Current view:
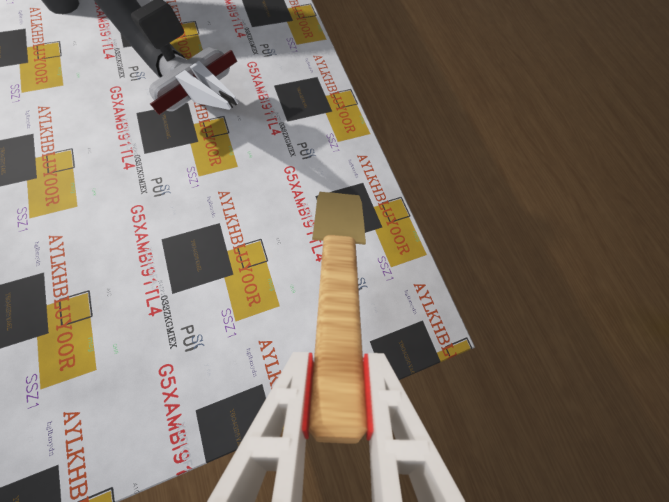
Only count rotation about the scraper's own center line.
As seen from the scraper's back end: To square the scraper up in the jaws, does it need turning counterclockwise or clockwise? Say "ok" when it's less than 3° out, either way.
Counterclockwise
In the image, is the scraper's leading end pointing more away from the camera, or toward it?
Away
